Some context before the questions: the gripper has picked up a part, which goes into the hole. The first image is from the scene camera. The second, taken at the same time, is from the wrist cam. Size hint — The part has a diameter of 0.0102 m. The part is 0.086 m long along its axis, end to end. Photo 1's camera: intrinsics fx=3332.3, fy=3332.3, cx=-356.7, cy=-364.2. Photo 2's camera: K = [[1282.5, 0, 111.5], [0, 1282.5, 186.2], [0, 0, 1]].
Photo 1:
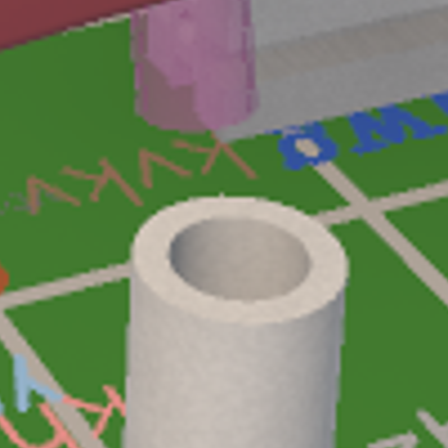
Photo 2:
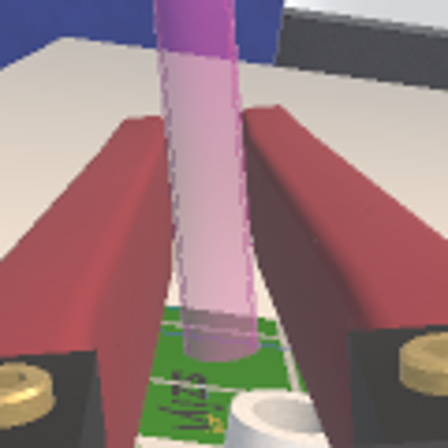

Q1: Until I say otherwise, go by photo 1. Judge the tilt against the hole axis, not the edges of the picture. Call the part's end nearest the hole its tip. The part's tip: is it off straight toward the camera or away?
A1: Toward, by 11°.
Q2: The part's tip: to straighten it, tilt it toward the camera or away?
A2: Away, by 11°.
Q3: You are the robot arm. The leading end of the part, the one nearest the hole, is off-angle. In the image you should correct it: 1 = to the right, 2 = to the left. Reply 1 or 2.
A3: 2
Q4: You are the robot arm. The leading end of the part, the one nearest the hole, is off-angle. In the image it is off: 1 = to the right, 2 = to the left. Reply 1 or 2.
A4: 1
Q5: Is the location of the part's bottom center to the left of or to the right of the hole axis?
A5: Left
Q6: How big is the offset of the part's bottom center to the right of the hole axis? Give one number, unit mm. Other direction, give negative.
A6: -4.2
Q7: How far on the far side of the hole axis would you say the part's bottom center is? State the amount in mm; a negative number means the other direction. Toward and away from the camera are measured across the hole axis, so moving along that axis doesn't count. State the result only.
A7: 10.5
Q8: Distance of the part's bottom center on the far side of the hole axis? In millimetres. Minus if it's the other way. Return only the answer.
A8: 10.5
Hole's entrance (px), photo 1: (239, 258)
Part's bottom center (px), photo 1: (197, 107)
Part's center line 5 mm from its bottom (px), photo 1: (193, 53)
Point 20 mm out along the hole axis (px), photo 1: (251, 56)
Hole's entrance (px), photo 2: (294, 415)
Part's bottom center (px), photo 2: (221, 348)
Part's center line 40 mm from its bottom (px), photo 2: (197, 59)
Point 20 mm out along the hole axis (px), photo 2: (318, 277)
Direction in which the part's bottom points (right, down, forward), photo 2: [0.10, 0.97, 0.22]
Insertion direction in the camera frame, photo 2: [-0.12, 0.97, 0.23]
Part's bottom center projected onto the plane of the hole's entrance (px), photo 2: (213, 399)
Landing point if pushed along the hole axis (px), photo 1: (193, 181)
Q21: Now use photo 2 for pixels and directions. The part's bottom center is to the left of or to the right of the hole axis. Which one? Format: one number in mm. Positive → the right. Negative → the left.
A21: -11.3
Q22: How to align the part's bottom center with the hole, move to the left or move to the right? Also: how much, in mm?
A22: Right, 11.3 mm
